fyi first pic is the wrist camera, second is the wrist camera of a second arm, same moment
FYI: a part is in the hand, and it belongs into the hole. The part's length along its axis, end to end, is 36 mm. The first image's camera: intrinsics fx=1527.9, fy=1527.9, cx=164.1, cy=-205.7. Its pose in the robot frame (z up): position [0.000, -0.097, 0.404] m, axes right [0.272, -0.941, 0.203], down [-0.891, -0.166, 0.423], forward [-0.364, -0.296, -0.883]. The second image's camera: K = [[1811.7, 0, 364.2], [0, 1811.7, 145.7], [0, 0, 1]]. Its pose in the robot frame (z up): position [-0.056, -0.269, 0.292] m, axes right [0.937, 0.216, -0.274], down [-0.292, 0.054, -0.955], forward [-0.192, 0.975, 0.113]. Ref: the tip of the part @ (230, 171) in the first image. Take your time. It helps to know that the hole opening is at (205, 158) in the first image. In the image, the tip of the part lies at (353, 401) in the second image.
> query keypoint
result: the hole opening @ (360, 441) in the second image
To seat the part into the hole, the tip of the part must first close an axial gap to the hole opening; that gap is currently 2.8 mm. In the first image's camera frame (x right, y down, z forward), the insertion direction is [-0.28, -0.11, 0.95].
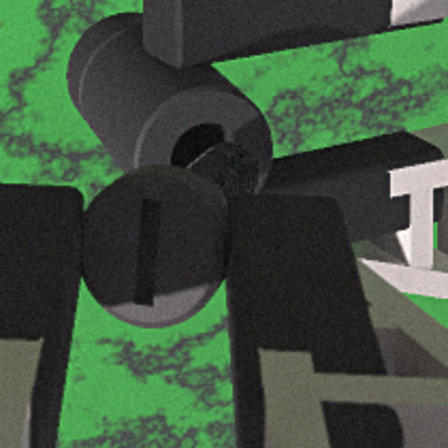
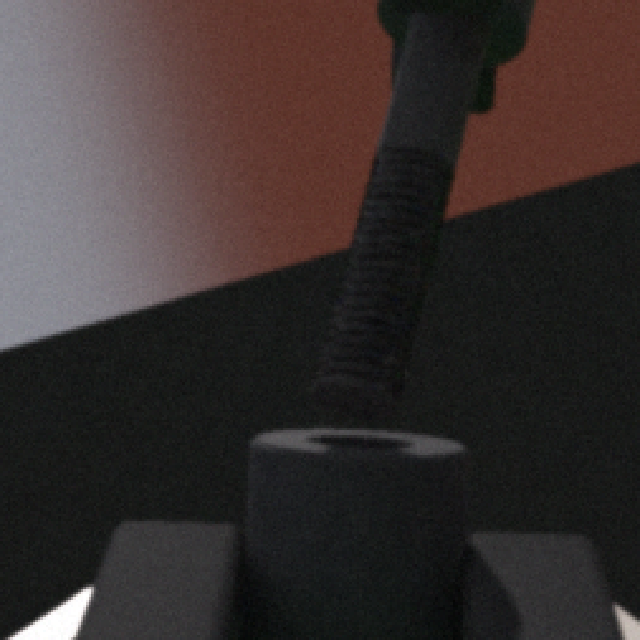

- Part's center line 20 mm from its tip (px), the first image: (189, 211)
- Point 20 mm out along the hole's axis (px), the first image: (276, 236)
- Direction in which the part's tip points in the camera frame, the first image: [0.21, 0.07, 0.97]
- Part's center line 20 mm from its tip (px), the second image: (419, 147)
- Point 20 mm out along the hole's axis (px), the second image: (374, 140)
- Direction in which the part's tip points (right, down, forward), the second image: [-0.23, 0.83, -0.51]
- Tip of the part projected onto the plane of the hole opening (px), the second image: (351, 444)
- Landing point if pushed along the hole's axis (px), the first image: (221, 162)

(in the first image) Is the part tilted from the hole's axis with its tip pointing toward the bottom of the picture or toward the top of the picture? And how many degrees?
Down, 11 degrees

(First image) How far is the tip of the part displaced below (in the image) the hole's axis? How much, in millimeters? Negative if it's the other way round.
0.6

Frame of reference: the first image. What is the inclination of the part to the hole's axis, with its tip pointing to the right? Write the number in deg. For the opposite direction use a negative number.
28

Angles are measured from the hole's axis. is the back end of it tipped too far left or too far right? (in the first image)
left
